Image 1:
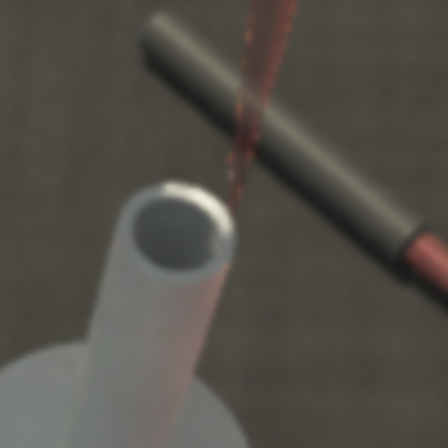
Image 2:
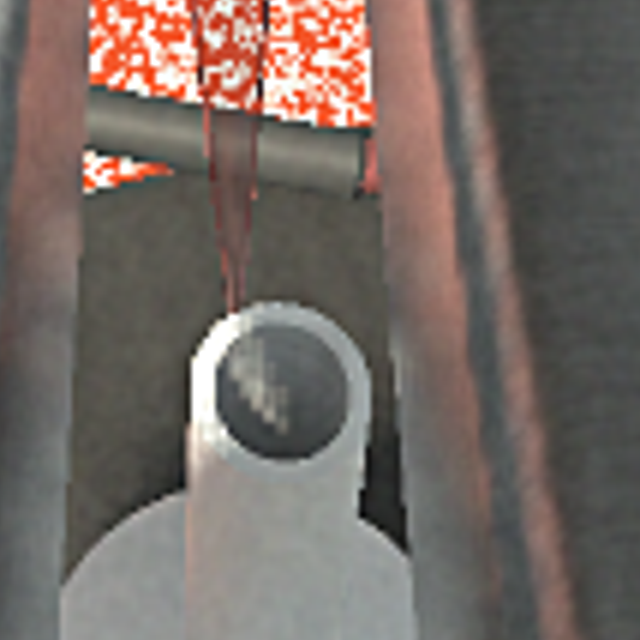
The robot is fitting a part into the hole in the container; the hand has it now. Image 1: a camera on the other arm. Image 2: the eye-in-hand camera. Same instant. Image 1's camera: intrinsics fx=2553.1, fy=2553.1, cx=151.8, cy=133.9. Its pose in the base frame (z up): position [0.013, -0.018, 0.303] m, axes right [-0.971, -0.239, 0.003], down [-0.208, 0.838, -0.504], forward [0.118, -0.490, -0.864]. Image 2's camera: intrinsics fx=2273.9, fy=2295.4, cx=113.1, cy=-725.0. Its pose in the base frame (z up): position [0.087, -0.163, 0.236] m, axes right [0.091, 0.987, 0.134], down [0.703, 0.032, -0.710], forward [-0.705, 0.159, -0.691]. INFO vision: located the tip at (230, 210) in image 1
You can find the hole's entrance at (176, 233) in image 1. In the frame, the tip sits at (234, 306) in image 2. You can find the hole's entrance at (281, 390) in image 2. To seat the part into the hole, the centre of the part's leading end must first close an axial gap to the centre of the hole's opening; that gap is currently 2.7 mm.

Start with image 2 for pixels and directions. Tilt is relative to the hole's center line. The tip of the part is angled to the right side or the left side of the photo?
It is angled to the right side.

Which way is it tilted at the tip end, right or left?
right

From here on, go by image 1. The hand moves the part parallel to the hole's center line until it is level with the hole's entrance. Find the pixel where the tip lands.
(224, 225)

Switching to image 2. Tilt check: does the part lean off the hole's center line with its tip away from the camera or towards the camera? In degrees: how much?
4° away

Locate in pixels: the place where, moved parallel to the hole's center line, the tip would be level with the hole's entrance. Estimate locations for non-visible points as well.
(233, 328)

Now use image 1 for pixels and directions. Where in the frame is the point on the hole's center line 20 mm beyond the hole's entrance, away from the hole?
(213, 109)

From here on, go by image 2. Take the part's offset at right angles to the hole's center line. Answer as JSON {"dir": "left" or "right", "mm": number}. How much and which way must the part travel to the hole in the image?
{"dir": "right", "mm": 3.3}

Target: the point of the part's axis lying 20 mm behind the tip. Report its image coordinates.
(232, 146)

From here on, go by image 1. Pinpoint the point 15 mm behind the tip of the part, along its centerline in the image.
(251, 108)

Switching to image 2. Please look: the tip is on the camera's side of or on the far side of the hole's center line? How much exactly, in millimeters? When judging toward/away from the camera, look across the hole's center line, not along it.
3.6 mm to the far side

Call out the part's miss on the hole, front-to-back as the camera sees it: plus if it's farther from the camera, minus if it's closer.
+3.6 mm

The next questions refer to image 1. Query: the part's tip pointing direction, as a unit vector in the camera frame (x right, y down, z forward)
[-0.10, 0.63, 0.77]

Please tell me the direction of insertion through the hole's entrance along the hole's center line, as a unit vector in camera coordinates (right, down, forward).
[-0.16, 0.57, 0.80]

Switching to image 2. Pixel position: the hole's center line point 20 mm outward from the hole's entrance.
(296, 214)

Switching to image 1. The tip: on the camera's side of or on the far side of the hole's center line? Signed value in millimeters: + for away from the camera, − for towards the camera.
2.5
